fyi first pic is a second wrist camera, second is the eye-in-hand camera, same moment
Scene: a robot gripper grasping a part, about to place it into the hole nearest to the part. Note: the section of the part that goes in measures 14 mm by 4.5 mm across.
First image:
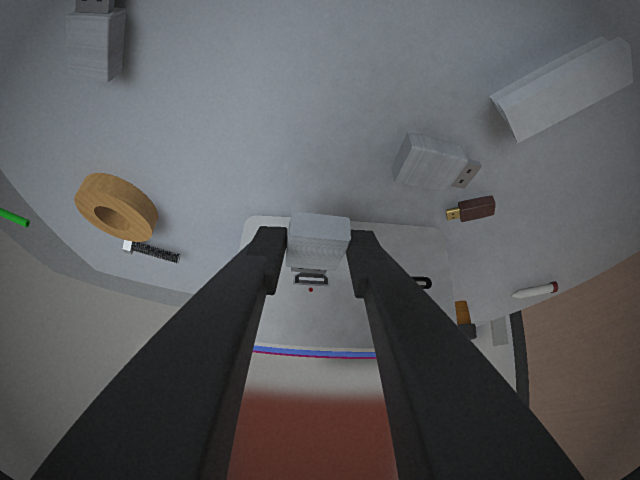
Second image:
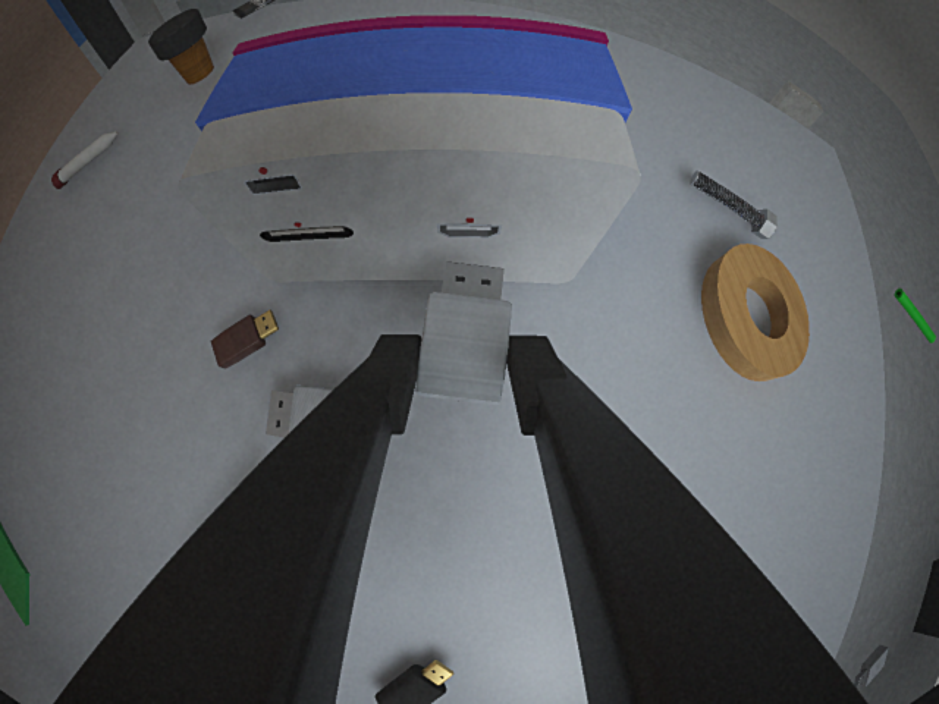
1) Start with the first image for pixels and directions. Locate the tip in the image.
(308, 268)

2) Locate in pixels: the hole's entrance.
(311, 278)

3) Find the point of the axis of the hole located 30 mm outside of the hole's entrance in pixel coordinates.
(312, 247)

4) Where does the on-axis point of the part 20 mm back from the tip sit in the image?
(315, 244)

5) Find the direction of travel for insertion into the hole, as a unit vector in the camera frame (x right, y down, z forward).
[-0.04, 0.48, 0.87]

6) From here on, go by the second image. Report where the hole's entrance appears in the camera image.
(469, 230)

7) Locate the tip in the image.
(474, 268)

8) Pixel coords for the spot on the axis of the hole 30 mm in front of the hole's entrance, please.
(468, 345)

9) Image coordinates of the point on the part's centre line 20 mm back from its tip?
(464, 347)

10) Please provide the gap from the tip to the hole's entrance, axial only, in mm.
10.4

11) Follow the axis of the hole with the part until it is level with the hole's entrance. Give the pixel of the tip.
(474, 232)

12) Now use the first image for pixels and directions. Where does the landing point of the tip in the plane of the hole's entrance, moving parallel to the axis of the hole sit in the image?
(308, 277)

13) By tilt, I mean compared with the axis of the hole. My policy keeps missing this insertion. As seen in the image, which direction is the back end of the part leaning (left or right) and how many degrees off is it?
Right, 7 degrees

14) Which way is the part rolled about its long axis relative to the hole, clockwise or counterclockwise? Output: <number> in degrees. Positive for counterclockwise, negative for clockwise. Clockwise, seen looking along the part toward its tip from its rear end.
1

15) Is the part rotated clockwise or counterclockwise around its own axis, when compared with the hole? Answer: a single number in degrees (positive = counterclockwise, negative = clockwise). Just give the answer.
1

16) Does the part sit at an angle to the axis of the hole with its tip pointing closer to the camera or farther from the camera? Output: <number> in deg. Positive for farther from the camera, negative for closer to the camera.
-1

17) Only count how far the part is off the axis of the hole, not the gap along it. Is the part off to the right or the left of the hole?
It's off to the left.

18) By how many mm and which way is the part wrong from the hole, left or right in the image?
1.5 mm left

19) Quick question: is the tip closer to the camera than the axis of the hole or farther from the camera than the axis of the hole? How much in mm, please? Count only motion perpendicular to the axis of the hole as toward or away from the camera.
0.6 mm farther

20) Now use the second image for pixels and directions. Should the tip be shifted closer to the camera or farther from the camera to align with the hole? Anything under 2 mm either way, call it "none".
none

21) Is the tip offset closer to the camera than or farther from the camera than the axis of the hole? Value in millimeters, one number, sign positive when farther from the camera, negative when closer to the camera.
0.6

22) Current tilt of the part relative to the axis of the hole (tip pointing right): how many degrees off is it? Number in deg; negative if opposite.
7

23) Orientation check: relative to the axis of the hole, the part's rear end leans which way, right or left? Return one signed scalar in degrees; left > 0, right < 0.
7
